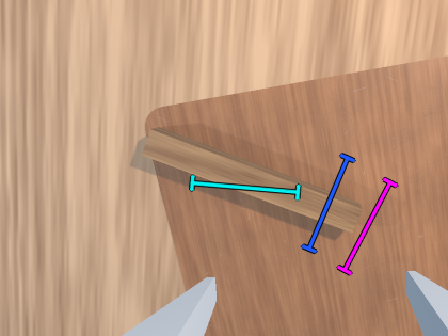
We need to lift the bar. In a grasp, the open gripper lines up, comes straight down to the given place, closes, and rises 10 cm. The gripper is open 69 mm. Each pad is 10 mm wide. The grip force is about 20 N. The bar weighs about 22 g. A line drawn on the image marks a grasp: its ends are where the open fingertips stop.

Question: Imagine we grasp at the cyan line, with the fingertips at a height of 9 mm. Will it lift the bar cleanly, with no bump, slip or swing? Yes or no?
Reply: No
